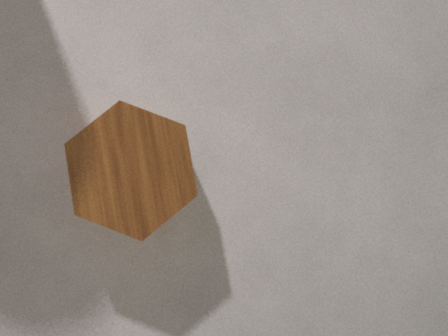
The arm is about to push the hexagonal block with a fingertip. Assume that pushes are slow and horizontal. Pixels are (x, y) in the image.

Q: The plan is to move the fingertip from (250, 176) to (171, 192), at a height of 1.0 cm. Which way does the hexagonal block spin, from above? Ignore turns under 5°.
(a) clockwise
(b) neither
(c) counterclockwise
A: a
